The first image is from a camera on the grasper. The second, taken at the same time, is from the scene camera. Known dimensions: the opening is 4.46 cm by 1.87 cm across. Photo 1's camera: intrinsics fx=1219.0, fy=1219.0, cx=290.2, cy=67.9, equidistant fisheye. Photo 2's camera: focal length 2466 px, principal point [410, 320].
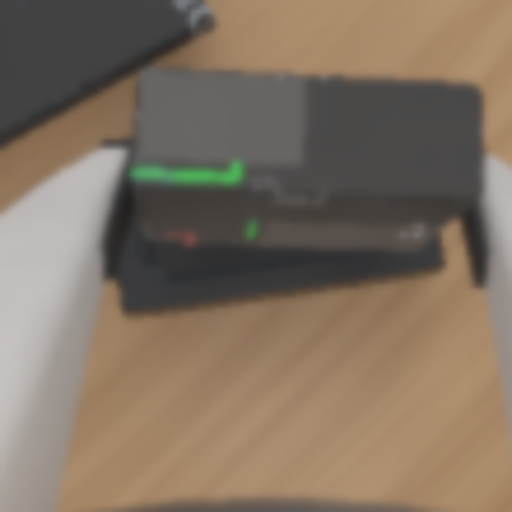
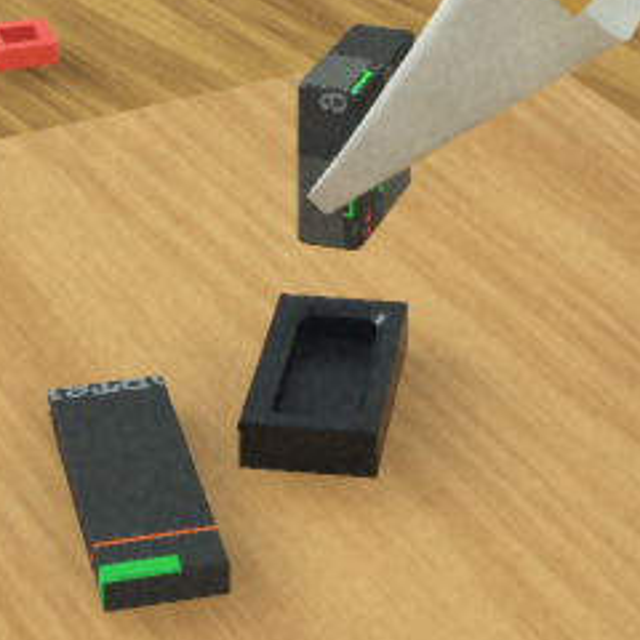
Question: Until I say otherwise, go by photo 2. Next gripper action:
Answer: Tilt the grasped piece's tail end 4 degrees to the near side, pivoting on its leading end. Turn it 10 degrees counterclockwise, as seen from its tail end. Shift the grasped piece 6.5 mm left. Then slide it straight in.
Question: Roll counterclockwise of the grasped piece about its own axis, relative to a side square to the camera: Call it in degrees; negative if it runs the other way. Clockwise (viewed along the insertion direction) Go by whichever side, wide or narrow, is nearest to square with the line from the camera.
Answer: -17
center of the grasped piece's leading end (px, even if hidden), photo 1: [285, 197]
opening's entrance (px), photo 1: [271, 203]
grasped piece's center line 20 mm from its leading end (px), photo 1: [298, 166]
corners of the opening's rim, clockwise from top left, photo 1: [137, 168], [389, 133], [407, 237], [150, 274]
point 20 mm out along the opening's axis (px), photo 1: [270, 180]
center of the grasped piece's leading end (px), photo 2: [355, 212]
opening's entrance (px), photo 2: [326, 359]
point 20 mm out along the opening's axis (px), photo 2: [326, 282]
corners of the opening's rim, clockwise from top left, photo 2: [300, 306], [379, 312], [353, 414], [269, 408]
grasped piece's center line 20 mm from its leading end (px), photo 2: [356, 127]
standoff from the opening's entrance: 37.5 mm
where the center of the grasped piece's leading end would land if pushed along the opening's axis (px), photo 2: [354, 357]
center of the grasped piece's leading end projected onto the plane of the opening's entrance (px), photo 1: [285, 237]
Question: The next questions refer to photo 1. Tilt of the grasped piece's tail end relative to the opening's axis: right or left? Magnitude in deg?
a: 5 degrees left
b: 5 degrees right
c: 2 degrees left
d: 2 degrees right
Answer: b
